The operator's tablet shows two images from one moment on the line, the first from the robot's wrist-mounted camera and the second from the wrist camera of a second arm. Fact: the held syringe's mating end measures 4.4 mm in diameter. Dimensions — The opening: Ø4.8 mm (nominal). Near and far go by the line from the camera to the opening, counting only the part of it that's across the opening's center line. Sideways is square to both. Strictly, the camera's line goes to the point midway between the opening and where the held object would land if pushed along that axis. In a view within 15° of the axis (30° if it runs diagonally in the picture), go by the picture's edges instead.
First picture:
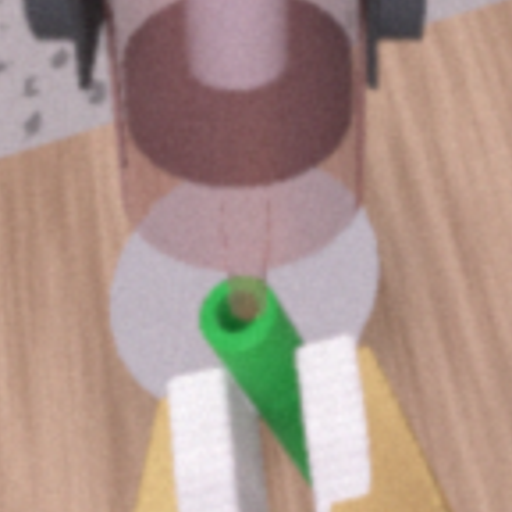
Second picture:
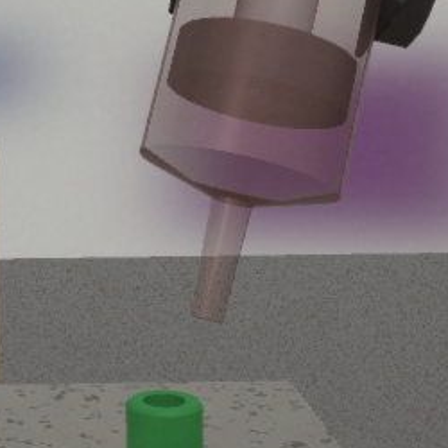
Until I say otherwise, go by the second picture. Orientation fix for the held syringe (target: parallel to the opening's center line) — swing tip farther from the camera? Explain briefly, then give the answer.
If it were straight, the held syringe would be seen about 76° from end-on
It's seen about 94° from end-on
Its top leans 94 - 76 = 18° farther from the camera, so its tip points closer to the camera
=> Yes
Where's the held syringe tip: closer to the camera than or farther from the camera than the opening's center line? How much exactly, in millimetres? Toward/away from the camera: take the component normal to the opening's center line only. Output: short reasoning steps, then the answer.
The second picture: tip at [205, 319], opening at [164, 400]
The first picture: tip at [248, 305], opening at [236, 311]
Let g be the gap along the axis, d the offset away from the second picture's camera, and s the offset to the right in the second picture
s ≈ 4.5 mm
In the second picture it looks 8.4 mm out along the axis: 0.95 g + 0.3 d - 0.01 s = 8.4
In the first picture it looks -0.2 mm out along the axis: 0.52 g + 0.73 d - 0.45 s = -0.2
Solving: g = 10.5 mm, d = -4.9 mm
=> 4.9 mm closer
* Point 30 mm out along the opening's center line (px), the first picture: [140, 164]
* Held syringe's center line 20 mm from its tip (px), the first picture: [241, 148]
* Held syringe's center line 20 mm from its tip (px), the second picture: [246, 139]
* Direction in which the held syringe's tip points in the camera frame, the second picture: [-0.26, 0.94, -0.22]
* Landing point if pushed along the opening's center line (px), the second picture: [206, 416]
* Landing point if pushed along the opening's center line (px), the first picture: [278, 351]
